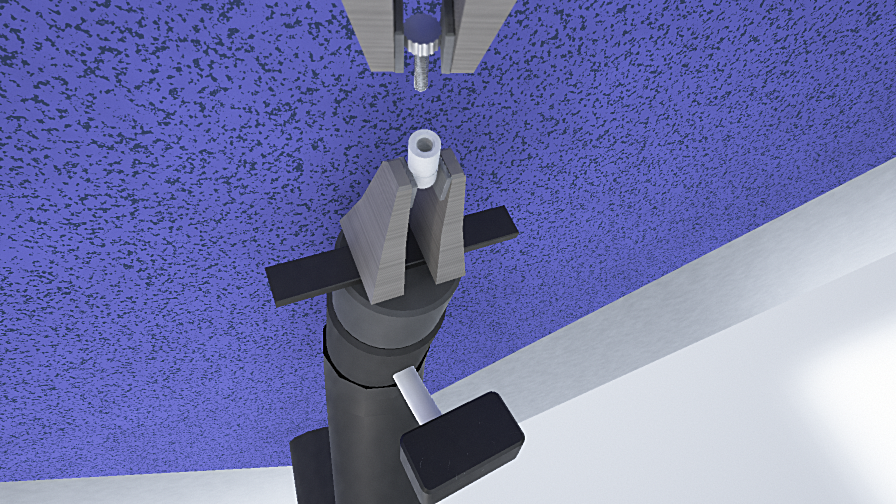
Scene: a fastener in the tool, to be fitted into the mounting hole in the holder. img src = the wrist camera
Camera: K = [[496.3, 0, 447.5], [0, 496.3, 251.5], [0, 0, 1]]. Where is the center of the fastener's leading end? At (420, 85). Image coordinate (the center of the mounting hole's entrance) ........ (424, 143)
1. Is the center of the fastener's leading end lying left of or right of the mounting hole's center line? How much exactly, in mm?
Left, 2.6 mm

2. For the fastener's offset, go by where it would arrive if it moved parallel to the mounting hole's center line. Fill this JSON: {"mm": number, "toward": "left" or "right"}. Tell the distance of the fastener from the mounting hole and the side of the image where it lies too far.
{"mm": 2.6, "toward": "left"}

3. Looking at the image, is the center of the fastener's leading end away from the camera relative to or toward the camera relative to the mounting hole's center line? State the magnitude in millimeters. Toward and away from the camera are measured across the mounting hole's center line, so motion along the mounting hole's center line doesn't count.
Away, 3.1 mm

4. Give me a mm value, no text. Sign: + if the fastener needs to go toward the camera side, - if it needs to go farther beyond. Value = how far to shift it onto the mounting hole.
3.1
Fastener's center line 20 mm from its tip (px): (422, 34)
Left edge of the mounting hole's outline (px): (416, 142)
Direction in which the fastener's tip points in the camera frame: [-0.07, 0.31, 0.95]
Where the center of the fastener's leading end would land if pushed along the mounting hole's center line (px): (417, 134)
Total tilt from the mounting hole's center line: 1 degree
